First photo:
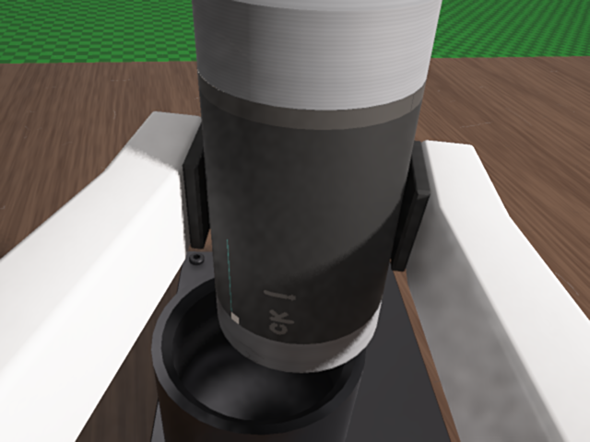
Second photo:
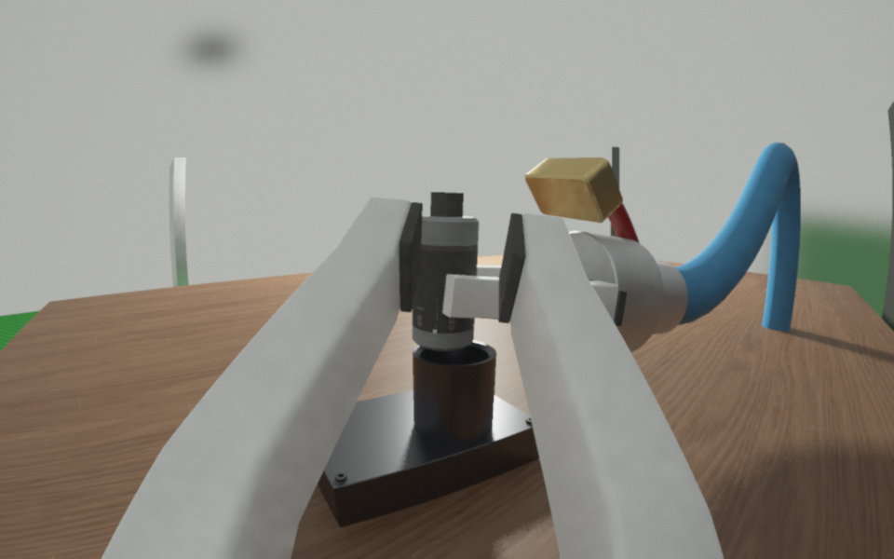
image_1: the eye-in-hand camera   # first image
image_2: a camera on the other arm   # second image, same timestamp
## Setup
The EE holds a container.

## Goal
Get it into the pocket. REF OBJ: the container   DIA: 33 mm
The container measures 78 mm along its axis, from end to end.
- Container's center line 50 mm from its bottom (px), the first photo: (310, 81)
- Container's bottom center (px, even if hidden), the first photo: (297, 312)
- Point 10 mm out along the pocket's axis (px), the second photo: (454, 333)
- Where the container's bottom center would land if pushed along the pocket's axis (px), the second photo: (442, 348)
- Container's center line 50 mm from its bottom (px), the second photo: (445, 247)
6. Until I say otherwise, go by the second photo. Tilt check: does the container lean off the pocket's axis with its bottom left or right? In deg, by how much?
Left, 1.2 degrees
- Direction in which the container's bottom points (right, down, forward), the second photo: [-0.03, 0.98, 0.19]
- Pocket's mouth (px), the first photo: (260, 334)
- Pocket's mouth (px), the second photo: (454, 351)
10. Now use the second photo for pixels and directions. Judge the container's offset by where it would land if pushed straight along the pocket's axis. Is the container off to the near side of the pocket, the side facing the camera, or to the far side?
far
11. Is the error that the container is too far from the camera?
Yes
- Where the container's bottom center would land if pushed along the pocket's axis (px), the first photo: (295, 324)
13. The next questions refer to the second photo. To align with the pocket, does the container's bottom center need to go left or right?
Right
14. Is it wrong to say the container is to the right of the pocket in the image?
Yes
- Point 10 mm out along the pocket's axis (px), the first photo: (262, 300)
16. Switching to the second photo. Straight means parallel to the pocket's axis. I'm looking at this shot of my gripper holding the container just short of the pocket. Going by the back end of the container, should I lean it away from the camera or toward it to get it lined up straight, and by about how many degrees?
Away from the camera, 2.1°
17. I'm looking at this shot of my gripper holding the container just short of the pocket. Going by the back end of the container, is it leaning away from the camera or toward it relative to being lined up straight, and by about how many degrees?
Toward the camera, 2.1°
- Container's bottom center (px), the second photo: (442, 341)
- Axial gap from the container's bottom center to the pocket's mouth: 4 mm
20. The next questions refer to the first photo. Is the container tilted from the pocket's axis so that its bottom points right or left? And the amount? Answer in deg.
Right, 2.4 degrees
